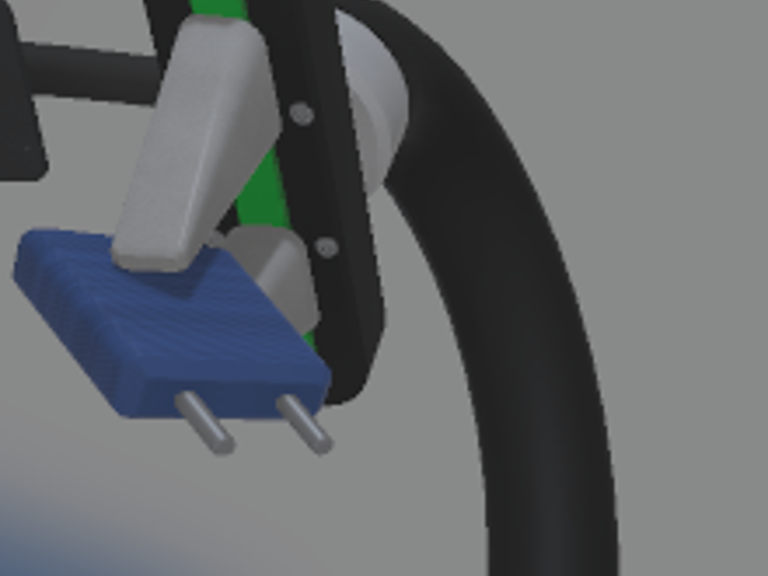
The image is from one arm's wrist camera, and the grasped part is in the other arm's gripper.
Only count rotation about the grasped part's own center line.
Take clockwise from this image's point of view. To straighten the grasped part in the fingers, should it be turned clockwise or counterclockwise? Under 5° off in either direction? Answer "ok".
Counterclockwise
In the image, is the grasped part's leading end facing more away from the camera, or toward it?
Toward
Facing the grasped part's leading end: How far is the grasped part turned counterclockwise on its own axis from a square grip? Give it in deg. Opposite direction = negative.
-17.6
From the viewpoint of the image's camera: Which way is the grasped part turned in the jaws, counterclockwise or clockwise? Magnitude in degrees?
17.6° clockwise
